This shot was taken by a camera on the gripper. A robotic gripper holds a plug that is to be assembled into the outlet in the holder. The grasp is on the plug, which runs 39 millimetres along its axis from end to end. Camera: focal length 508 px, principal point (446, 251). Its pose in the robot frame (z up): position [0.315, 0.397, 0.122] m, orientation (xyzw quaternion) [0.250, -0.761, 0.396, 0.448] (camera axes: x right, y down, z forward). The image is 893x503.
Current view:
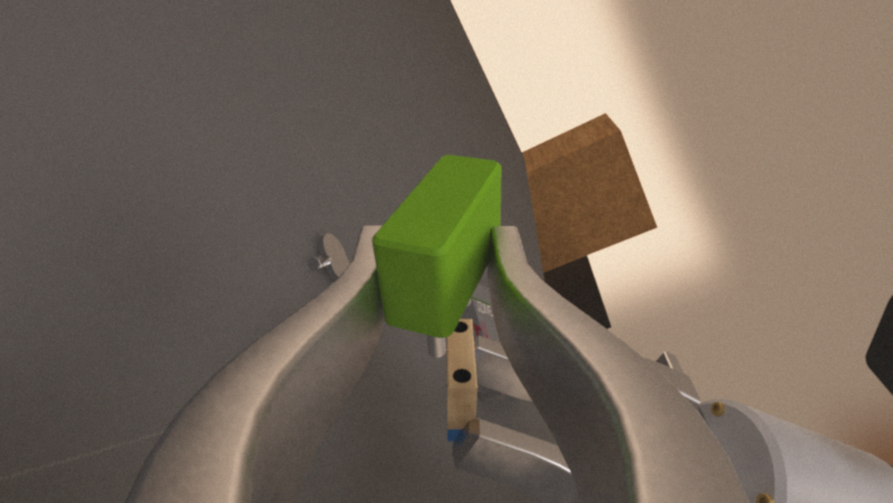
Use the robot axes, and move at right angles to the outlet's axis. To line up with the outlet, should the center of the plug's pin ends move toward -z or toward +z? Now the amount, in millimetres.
+z, 2.5 mm
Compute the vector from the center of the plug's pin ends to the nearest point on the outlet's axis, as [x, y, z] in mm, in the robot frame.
[-1.3, -3.9, 2.5]
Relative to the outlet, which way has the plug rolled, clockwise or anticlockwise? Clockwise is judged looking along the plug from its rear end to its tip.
Clockwise
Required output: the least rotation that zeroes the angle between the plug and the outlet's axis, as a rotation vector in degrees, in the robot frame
[1, -3, -2]
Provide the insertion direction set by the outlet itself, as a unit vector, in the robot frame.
[-0.88, 0.00, -0.48]
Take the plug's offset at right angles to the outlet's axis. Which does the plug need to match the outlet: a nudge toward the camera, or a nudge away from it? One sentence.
It needs a nudge away from the camera.
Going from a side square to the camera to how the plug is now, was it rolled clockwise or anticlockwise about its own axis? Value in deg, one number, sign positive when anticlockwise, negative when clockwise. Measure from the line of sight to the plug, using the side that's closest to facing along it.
-23
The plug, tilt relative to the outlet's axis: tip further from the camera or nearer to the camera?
Further
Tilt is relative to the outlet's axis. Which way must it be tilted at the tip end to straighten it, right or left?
left
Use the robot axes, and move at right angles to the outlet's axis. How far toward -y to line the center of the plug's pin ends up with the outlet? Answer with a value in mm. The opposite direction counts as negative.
+3.9
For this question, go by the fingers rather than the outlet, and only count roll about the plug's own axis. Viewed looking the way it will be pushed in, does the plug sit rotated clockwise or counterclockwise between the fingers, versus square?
clockwise
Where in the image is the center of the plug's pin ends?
(450, 326)
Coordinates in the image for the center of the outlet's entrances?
(460, 350)
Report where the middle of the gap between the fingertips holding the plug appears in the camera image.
(439, 250)
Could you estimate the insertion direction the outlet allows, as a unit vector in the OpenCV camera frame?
[0.00, 0.83, 0.56]
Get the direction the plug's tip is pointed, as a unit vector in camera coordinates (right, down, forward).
[0.05, 0.81, 0.59]
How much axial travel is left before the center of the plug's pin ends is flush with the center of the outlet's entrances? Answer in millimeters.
12.4 mm
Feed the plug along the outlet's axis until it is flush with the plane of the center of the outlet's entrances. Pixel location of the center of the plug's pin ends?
(450, 360)
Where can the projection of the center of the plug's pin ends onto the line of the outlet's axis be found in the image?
(461, 316)
